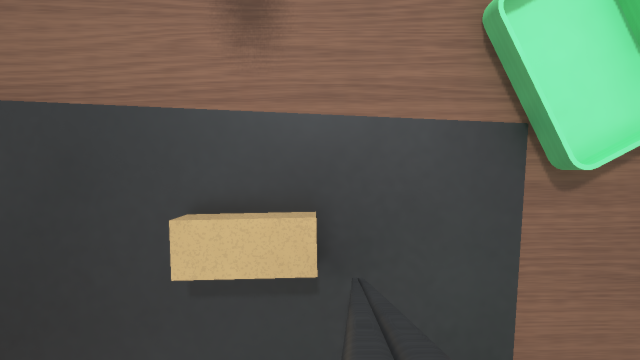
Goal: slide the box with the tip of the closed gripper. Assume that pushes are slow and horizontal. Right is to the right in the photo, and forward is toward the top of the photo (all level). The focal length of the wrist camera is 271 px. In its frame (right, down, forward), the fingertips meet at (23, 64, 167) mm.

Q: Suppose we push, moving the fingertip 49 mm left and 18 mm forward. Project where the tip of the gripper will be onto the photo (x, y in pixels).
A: (277, 256)

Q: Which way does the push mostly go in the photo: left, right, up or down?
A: left

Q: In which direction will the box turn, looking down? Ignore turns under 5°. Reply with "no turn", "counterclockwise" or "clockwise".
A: no turn
